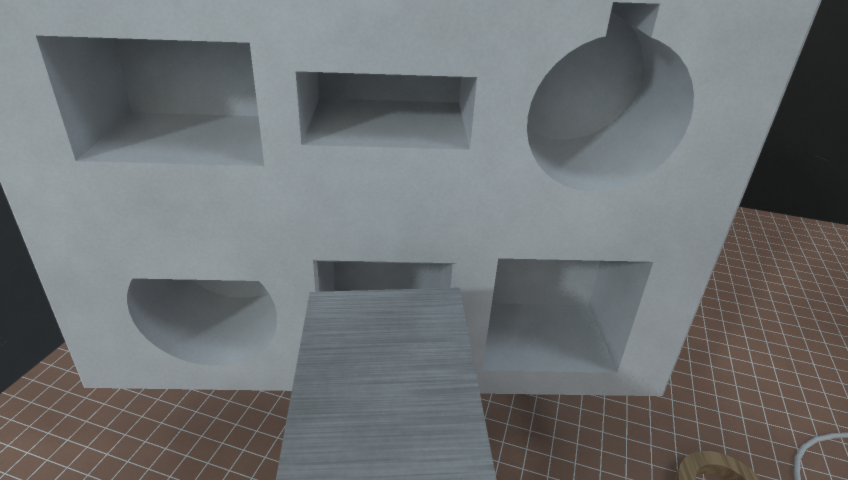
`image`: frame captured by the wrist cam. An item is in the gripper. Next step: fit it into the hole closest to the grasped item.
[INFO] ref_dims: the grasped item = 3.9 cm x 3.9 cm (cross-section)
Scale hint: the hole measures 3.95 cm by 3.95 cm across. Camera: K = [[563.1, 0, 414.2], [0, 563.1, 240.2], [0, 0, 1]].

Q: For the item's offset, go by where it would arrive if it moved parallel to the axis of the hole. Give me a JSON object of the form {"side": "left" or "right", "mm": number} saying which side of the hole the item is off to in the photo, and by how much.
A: {"side": "right", "mm": 1.1}
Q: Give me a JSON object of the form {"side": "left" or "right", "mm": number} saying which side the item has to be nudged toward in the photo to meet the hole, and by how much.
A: {"side": "left", "mm": 1.1}
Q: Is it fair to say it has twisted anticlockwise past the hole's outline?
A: Yes
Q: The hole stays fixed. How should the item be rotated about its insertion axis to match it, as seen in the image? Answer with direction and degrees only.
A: clockwise 2 degrees
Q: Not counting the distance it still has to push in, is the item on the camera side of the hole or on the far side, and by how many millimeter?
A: On the camera side, 4.4 mm.
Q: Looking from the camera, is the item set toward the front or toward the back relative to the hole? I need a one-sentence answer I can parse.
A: It is set toward the front.
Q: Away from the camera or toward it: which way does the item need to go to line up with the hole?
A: away
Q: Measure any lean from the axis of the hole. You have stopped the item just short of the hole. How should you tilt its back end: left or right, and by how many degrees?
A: Left, 2°
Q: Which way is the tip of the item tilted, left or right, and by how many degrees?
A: Left, 2 degrees
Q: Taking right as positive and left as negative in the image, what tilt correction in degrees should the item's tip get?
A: 2°
